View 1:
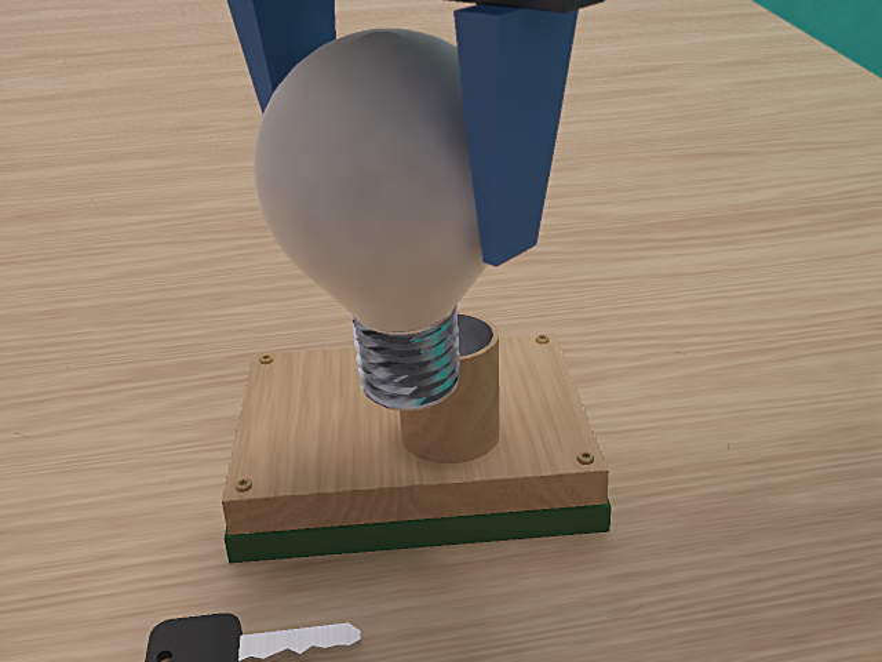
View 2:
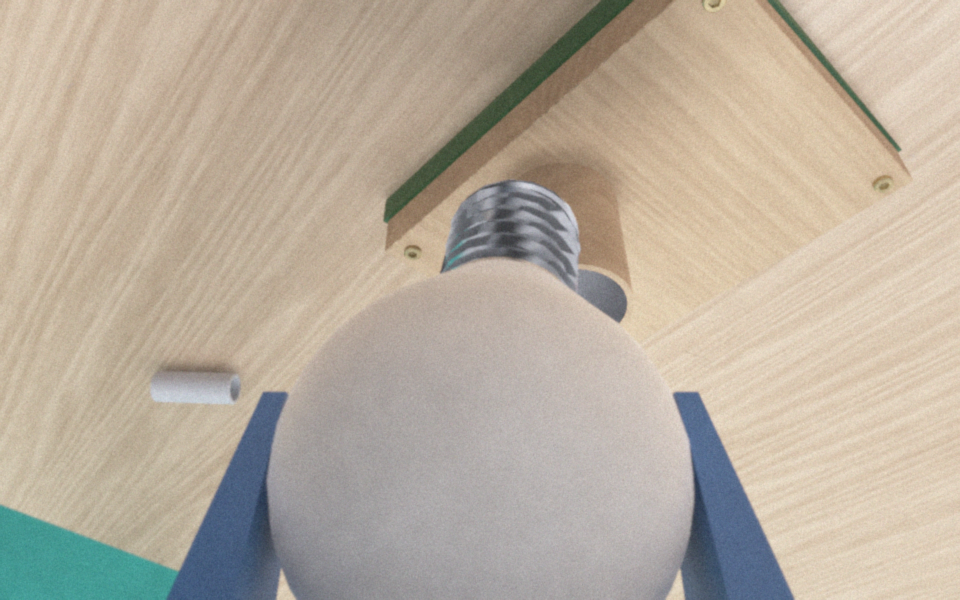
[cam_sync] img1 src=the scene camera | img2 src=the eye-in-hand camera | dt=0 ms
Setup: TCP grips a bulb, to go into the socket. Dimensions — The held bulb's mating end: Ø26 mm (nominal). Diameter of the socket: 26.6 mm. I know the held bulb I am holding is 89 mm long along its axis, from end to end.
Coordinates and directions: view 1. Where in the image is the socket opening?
(446, 334)

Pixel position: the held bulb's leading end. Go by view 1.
(410, 379)

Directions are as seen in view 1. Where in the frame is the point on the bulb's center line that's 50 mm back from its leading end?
(395, 210)

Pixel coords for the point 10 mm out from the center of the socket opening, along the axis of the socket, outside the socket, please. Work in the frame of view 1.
(445, 303)

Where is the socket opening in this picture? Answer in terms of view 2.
(568, 309)

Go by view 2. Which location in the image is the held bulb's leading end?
(515, 231)

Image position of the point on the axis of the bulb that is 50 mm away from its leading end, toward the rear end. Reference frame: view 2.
(488, 424)

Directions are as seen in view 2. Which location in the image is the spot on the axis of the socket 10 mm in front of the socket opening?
(572, 343)

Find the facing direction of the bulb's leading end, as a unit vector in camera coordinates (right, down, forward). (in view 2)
[0.12, -0.65, 0.75]

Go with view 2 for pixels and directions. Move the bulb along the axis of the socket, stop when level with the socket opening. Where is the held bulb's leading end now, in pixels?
(515, 220)

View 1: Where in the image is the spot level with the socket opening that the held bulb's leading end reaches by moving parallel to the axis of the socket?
(411, 389)

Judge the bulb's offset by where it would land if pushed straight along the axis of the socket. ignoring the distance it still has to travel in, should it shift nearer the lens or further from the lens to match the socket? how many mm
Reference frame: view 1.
further from the lens, 28.5 mm

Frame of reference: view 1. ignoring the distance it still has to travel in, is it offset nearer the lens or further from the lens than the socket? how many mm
nearer the lens, 28.5 mm

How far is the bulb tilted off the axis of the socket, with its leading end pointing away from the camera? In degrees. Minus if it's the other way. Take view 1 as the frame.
10.3

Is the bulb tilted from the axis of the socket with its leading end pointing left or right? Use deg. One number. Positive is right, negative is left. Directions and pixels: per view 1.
0.8

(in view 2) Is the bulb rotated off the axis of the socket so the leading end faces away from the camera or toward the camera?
Away
